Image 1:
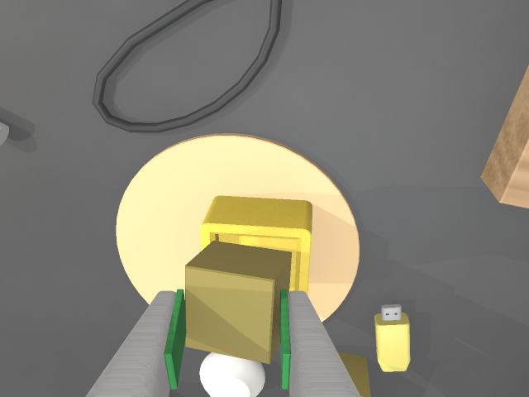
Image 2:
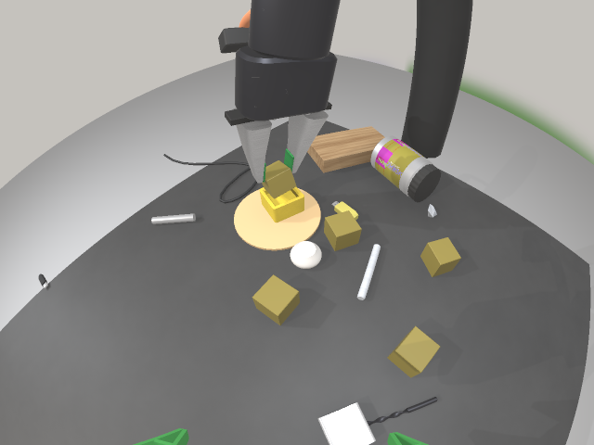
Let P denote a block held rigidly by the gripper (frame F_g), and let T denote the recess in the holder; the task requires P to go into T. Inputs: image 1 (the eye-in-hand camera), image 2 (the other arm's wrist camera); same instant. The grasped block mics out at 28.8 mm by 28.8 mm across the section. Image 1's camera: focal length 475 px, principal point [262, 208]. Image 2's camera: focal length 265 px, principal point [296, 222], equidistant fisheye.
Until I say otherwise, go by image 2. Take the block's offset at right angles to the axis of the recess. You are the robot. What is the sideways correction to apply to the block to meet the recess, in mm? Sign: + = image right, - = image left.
+0.9 mm
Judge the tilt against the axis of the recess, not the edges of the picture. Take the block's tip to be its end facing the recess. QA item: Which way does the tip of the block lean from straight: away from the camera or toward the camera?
The tip leans 6.7° toward the camera.
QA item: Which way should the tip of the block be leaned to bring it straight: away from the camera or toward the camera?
The tip should be leaned 6.7° away from the camera.
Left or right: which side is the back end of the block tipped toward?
Left
